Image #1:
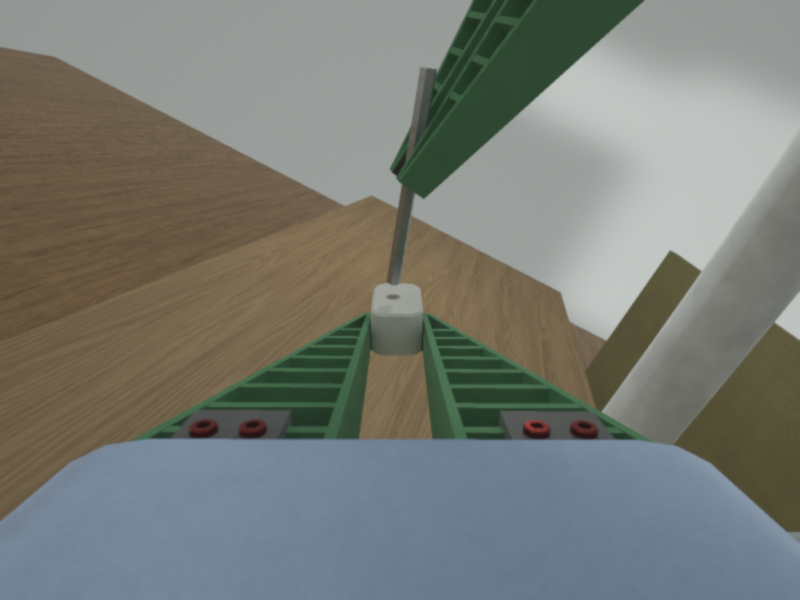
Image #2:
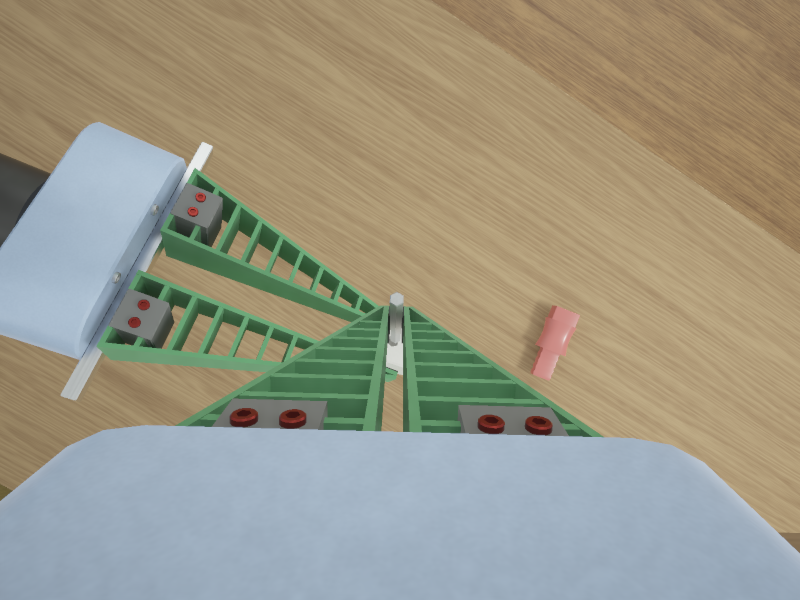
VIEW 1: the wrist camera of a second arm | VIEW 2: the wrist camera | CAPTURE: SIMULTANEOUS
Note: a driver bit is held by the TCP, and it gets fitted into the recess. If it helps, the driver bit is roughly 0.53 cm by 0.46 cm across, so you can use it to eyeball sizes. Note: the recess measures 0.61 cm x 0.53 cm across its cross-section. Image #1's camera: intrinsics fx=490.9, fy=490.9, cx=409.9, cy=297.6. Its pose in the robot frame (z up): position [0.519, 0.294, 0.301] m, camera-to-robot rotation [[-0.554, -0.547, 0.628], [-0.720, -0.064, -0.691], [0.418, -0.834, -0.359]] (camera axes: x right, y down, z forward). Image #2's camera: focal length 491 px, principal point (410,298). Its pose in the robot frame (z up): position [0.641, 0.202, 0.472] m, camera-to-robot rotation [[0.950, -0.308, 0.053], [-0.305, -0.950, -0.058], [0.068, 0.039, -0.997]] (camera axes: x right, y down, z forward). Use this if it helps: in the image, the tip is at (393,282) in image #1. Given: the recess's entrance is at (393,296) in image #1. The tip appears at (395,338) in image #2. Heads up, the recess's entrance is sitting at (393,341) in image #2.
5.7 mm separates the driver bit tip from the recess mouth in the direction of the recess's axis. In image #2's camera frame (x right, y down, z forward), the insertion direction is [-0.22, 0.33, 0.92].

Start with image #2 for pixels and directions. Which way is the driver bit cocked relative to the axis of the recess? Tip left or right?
Right

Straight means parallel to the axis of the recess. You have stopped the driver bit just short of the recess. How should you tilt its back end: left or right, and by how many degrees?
Right, 10.6°

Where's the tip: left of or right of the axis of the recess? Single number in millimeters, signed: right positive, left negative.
0.0

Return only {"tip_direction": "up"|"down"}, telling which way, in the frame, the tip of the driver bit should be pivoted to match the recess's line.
{"tip_direction": "down"}

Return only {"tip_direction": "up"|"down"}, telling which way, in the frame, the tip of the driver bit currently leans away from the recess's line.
{"tip_direction": "up"}

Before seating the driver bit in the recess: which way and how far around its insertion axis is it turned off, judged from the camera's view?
counterclockwise 14.8°

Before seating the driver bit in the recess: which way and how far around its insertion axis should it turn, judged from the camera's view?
clockwise 14.8°
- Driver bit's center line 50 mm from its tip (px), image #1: (415,148)
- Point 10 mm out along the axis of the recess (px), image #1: (393,271)
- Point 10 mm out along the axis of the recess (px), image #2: (397,335)
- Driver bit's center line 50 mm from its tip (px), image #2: (396,315)
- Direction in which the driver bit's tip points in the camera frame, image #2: [-0.04, 0.25, 0.97]
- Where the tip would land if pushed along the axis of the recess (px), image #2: (393,341)
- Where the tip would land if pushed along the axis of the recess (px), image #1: (393,296)

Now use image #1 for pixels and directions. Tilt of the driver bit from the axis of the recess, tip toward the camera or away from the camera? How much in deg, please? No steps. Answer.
Away, 8.9°

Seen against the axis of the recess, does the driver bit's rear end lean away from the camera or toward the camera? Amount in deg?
Toward, 8.9°

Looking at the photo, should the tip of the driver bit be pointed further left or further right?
It should be pointed further right.

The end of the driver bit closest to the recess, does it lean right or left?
It leans left.
